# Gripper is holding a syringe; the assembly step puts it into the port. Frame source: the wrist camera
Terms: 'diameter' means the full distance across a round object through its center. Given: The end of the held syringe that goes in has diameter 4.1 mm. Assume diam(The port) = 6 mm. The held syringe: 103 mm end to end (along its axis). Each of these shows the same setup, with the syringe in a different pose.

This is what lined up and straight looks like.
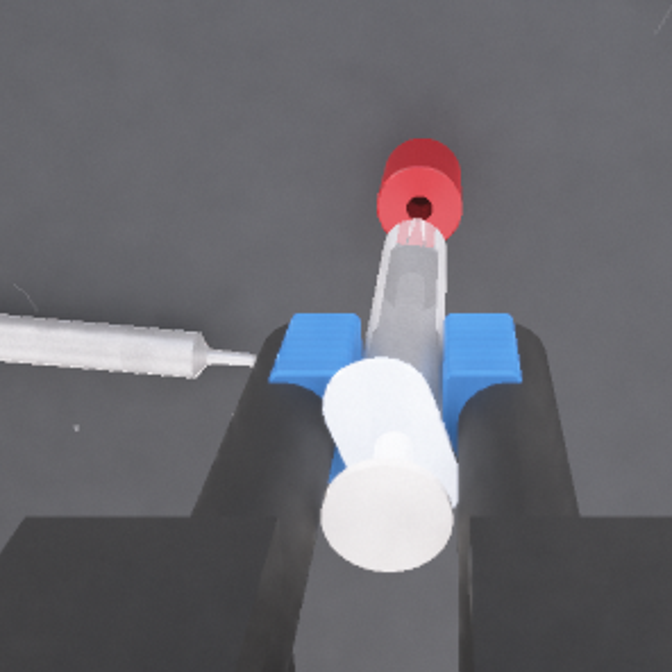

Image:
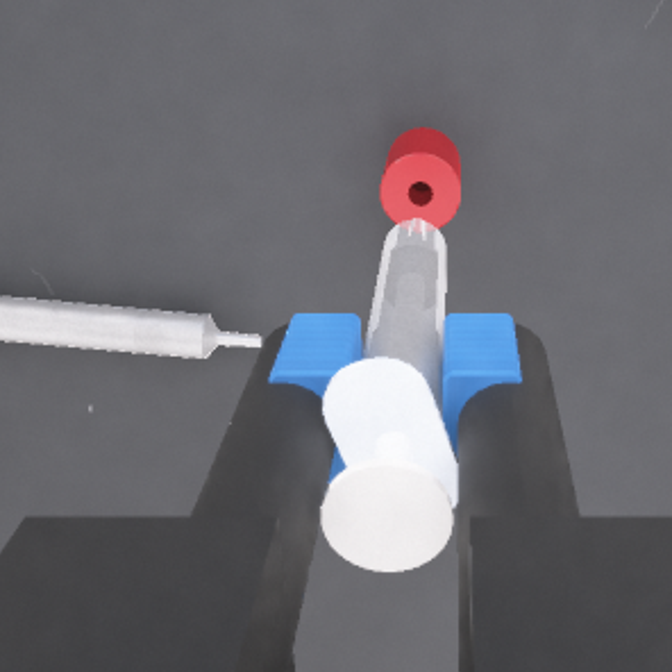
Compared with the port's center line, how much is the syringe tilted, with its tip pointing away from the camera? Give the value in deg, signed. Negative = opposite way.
0
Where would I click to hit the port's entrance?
[420, 194]

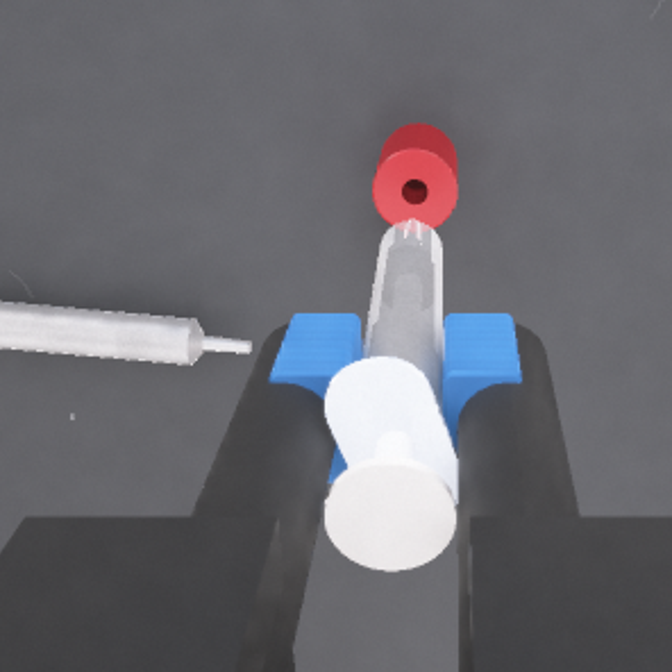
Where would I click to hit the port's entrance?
[414, 192]
